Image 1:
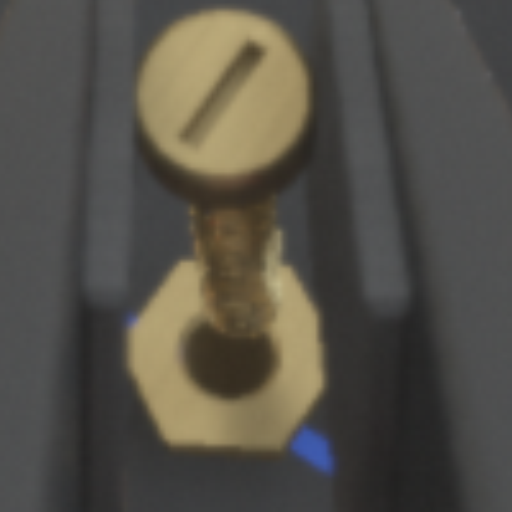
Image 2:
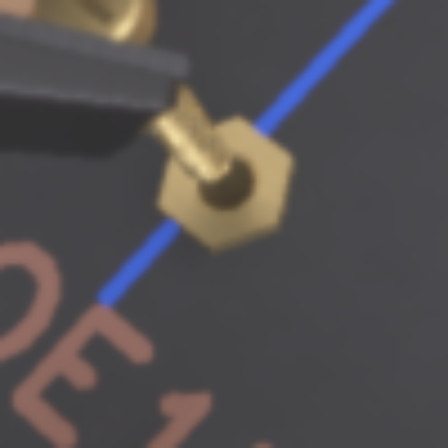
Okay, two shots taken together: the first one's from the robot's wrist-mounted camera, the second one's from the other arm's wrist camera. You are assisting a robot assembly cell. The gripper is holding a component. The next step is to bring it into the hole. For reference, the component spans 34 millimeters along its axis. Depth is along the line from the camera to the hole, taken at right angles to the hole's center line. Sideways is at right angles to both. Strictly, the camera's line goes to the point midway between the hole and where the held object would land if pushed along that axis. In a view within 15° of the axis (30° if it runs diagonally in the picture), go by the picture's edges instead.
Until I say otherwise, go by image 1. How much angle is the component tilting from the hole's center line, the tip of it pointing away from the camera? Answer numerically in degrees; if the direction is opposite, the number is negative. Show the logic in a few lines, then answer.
If it were straight, the component would be seen about 23° from end-on
It's seen about 17° from end-on
Its tail end leans 23 - 17 = 6° nearer to the camera, so its tip points further from the camera
Final answer: 6
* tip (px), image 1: (241, 301)
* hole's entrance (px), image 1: (229, 352)
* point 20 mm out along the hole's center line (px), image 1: (212, 220)
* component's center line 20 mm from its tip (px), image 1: (231, 192)
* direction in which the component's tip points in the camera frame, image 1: [0.11, 0.50, 0.86]
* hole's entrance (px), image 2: (224, 181)
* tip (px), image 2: (207, 160)
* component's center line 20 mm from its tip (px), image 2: (141, 75)
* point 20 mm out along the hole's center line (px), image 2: (186, 99)
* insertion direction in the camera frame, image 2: [0.14, 0.28, 0.95]
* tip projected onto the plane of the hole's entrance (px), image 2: (222, 192)
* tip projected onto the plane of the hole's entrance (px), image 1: (247, 353)
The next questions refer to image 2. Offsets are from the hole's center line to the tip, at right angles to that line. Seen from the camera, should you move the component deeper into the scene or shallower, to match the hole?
Deeper
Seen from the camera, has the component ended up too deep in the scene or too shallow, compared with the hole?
Too shallow
